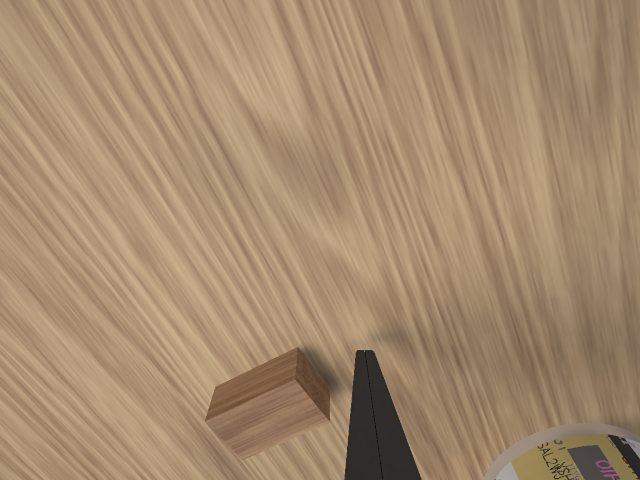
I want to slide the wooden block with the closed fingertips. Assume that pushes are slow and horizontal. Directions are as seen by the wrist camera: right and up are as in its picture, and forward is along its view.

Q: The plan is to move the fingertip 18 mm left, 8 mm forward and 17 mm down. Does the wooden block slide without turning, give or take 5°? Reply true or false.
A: false
